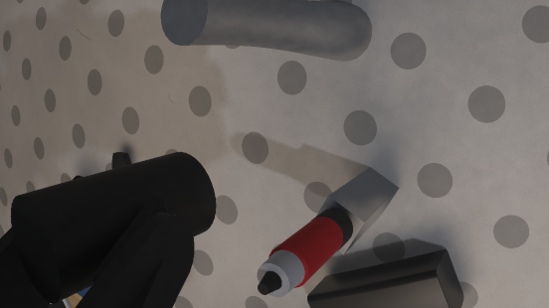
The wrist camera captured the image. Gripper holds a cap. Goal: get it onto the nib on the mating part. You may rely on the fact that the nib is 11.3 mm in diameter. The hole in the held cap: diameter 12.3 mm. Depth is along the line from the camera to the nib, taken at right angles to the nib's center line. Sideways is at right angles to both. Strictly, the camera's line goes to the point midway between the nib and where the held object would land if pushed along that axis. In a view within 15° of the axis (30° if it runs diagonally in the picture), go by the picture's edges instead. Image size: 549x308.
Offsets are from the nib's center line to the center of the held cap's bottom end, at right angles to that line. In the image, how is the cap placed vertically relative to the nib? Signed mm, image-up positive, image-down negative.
+27 mm
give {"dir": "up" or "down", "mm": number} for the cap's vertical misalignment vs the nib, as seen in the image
{"dir": "up", "mm": 27}
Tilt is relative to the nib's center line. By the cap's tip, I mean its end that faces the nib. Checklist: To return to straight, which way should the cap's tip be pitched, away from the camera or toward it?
The tip should be pitched 6° away from the camera.
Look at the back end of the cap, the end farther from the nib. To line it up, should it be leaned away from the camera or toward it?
Toward it
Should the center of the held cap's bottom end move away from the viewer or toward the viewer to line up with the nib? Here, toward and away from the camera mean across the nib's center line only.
away
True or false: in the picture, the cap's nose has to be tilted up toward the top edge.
True
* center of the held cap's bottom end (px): [187, 193]
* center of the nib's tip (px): [262, 289]
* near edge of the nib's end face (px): [267, 287]
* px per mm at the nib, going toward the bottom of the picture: 3.9
